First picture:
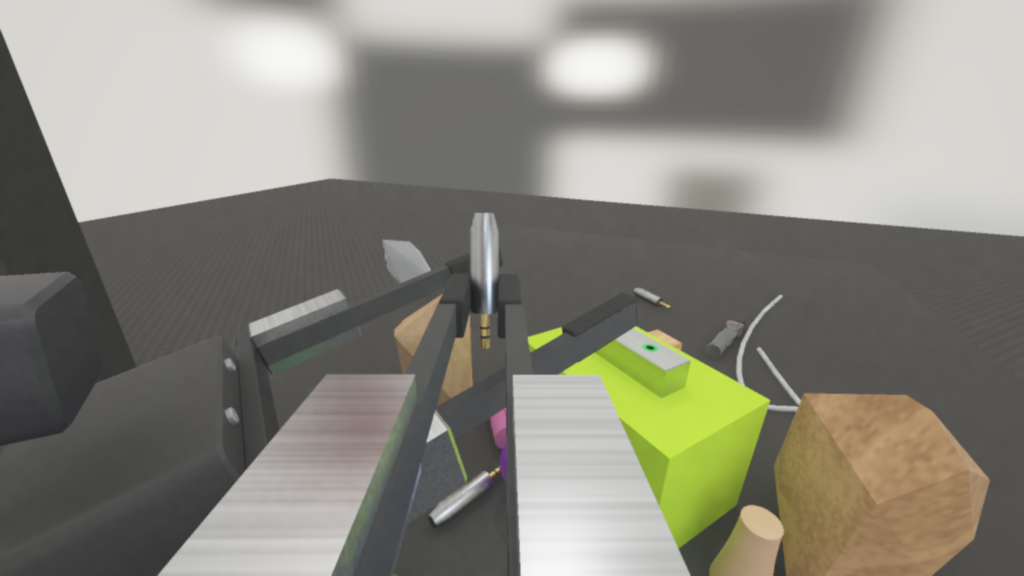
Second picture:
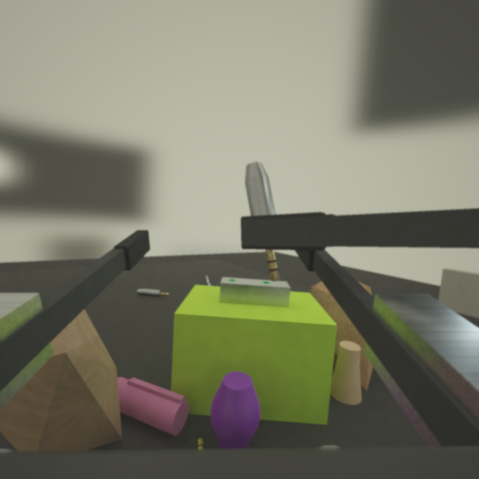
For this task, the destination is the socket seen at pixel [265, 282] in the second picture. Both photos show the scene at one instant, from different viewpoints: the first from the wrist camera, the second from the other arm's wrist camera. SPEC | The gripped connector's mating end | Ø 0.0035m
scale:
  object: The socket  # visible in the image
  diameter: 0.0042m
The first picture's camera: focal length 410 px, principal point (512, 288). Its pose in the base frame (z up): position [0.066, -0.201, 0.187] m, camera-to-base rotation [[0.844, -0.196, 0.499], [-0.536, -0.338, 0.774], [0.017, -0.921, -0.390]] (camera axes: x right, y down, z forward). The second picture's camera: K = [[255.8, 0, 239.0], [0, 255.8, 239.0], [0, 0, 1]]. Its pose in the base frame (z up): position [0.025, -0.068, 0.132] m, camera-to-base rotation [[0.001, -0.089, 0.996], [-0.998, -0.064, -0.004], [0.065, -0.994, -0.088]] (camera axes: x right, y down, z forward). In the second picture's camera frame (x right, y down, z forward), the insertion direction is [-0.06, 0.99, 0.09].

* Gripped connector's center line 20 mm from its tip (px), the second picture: (266, 233)
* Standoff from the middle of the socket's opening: 2.35 cm
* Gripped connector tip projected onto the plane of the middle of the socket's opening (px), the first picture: (485, 400)
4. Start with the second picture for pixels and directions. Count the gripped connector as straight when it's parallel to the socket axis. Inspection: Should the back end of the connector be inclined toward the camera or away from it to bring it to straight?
The back end should be inclined 6° toward the camera.
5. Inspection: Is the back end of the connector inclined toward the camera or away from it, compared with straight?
The back end is inclined 6° away from the camera.
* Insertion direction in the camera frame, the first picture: [-0.02, 0.92, 0.39]
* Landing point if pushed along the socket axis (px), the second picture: (271, 335)
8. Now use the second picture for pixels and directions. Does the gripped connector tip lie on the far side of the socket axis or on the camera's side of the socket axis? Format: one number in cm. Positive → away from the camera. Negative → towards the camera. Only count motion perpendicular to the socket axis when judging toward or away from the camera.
-8.85
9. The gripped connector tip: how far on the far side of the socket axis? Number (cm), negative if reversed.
-8.85
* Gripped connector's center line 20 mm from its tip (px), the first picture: (484, 295)
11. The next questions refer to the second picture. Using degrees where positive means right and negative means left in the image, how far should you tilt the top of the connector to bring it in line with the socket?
15°
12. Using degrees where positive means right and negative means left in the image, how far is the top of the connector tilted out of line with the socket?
-15°
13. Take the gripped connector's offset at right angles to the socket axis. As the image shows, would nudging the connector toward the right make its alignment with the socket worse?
Yes
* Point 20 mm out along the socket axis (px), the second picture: (267, 256)
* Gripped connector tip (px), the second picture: (275, 280)
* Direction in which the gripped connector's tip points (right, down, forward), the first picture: [0.00, 0.99, 0.12]
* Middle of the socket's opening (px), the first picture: (650, 347)
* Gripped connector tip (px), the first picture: (484, 348)
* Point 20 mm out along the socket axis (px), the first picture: (656, 311)
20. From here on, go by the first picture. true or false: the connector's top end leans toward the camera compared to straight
false
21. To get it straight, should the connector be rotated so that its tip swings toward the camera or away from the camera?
Away from the camera
